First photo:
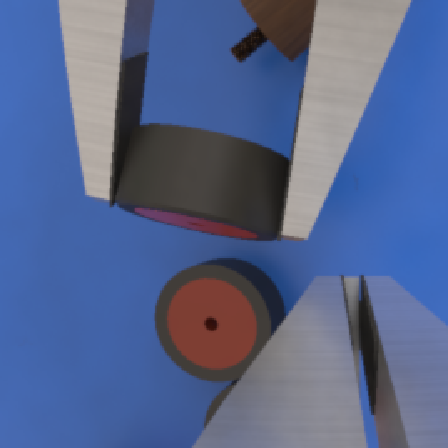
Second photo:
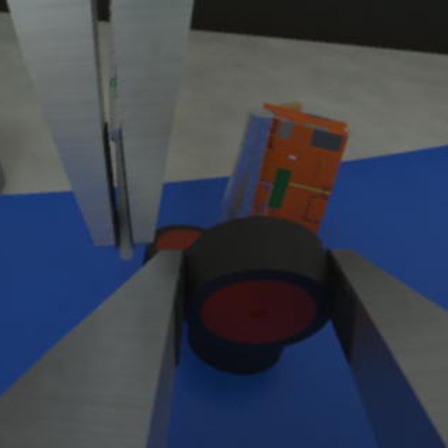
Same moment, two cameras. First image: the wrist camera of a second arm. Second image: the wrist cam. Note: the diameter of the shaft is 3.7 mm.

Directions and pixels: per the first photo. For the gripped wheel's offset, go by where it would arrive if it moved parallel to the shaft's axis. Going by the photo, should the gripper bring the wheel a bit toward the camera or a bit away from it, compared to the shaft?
A bit away from the camera, 4.4 mm.
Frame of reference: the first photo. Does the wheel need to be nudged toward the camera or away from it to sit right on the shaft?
Away from it
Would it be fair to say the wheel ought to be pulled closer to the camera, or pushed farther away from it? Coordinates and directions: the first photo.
pushed
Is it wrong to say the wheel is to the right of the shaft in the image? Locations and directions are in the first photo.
Yes
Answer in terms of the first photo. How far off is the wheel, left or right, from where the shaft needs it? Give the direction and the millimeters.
34.3 mm left
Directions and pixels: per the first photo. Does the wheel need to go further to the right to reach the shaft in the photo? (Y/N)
Y
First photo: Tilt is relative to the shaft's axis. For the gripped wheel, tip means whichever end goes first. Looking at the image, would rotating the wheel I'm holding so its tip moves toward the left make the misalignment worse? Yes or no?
Yes
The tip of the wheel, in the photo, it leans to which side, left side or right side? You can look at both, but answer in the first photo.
left
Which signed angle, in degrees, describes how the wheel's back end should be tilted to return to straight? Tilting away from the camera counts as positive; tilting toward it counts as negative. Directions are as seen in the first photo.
+2.6°
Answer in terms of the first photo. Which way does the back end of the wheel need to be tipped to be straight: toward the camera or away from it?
The back end needs to be tipped away from the camera.
